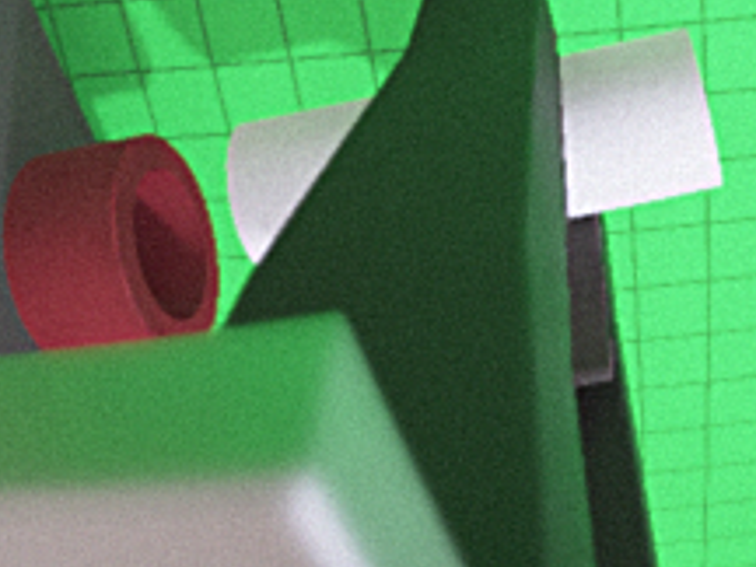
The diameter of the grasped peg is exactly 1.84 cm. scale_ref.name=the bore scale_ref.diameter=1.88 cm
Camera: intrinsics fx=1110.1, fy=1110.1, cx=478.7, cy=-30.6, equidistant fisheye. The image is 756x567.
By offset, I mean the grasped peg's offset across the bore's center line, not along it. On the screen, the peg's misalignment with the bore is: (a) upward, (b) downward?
(a) upward

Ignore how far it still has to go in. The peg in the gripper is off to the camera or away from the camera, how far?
Away from the camera, 5.5 mm.

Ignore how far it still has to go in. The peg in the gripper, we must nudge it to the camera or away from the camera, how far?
To the camera, 5.5 mm.
